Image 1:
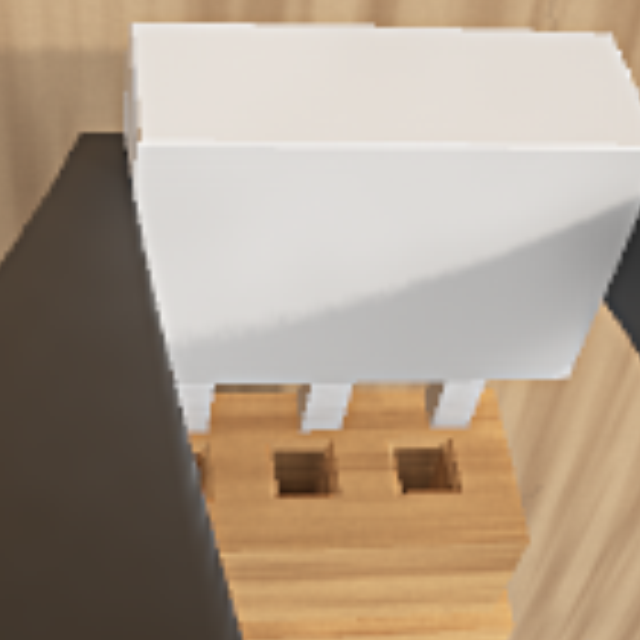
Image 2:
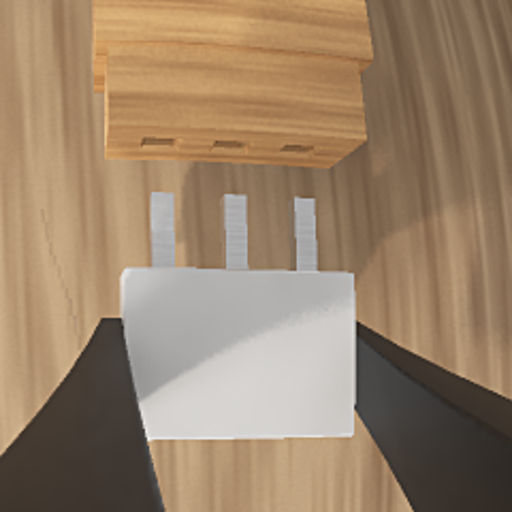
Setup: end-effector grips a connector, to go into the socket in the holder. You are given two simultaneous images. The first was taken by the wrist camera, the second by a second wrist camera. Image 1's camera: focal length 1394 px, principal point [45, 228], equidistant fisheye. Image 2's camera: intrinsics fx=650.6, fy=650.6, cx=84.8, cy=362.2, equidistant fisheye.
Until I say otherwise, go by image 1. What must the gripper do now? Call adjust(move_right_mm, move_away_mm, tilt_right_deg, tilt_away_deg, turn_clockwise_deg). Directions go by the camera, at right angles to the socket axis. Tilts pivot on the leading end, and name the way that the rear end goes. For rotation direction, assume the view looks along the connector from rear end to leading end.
adjust(-0.1, 0.0, 0, 0, 0)

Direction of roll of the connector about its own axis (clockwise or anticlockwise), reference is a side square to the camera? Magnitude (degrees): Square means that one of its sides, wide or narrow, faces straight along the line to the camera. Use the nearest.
Anticlockwise, 19 degrees

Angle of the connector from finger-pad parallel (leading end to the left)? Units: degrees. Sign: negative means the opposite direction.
0
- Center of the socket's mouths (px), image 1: [302, 468]
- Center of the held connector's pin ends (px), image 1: [317, 414]
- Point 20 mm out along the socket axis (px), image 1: [336, 334]
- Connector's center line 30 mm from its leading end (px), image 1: [376, 174]
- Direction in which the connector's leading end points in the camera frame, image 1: [0.00, 0.69, 0.72]
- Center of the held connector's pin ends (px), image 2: [232, 197]
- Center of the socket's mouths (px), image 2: [231, 147]
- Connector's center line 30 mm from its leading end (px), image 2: [235, 378]
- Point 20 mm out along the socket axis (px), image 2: [235, 263]
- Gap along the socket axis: 8.8 mm
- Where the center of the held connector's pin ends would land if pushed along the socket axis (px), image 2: [230, 147]
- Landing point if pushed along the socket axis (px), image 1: [303, 468]
